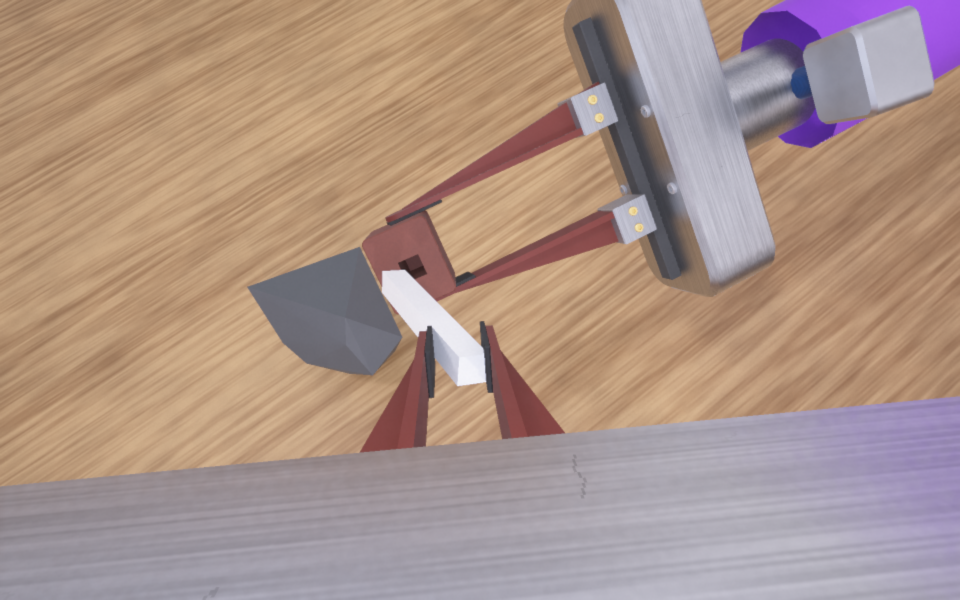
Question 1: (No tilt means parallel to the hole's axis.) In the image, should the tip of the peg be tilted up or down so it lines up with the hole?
down
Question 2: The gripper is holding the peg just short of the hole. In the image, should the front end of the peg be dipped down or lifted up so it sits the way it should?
down
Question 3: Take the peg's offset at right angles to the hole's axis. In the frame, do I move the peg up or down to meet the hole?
up
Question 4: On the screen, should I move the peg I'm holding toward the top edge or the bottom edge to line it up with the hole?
top
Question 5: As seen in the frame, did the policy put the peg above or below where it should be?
Below
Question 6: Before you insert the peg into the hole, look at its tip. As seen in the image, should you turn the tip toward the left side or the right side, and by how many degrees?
The right side, 21 degrees
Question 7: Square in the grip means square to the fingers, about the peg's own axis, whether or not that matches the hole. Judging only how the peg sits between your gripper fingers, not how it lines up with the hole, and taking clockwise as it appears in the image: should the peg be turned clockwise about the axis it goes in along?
No
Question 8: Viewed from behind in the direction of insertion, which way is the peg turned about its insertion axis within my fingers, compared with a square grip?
Clockwise
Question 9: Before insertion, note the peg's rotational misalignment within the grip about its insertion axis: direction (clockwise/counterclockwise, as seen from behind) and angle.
Clockwise, 9°
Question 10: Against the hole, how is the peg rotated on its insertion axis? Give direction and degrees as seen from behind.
Clockwise 26°
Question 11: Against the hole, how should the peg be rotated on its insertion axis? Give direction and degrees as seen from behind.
Anticlockwise 26°
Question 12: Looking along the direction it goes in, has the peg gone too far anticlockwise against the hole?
No
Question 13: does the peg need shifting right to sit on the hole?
yes
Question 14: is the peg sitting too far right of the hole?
no
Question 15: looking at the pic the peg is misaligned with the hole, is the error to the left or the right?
to the left
